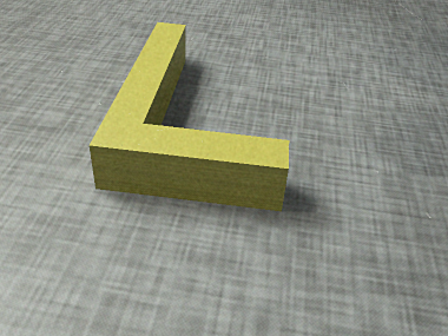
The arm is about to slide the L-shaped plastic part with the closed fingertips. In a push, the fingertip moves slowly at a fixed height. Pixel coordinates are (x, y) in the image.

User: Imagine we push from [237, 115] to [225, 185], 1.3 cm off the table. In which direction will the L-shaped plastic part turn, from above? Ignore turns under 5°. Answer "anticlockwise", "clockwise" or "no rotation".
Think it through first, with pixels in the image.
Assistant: In the image, it goes mostly down.
The center of mass is at [168, 116].
The push's line passes right of the center of mass.
Pushing down, right of the center of mass, turns it clockwise.
Answer: clockwise
